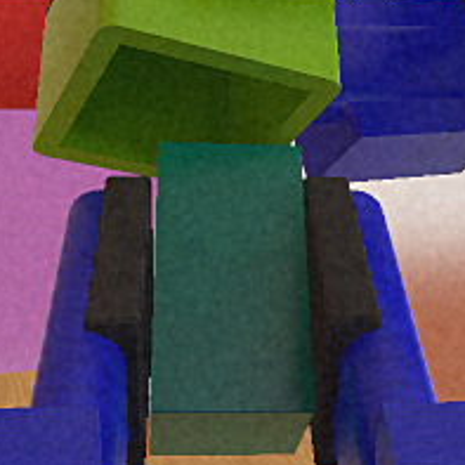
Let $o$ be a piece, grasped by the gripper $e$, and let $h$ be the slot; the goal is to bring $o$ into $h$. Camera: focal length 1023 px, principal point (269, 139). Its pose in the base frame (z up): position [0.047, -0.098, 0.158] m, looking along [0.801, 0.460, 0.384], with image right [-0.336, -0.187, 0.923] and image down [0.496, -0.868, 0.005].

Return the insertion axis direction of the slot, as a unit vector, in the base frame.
[0.00, 0.99, 0.16]

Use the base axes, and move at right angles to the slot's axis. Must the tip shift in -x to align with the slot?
yes

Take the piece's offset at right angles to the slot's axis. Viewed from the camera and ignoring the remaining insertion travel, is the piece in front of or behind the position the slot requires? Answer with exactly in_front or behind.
behind

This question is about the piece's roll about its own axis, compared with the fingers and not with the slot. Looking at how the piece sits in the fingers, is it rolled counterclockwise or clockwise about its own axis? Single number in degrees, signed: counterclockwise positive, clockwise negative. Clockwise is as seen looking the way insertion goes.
-2

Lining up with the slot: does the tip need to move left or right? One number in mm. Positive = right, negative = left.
-6

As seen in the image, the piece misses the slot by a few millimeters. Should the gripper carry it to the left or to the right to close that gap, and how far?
To the left, 6 mm

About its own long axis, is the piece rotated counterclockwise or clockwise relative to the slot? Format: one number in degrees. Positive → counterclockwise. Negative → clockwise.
20

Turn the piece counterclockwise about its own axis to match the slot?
no

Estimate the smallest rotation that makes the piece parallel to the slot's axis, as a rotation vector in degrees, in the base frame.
[0, 0, 0]
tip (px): (225, 178)
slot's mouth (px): (180, 120)
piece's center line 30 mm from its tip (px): (227, 388)
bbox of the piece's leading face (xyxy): [156, 141, 301, 210]
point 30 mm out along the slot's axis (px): (177, 333)
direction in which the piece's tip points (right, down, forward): [-0.03, -0.85, 0.52]
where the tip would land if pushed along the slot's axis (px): (224, 152)
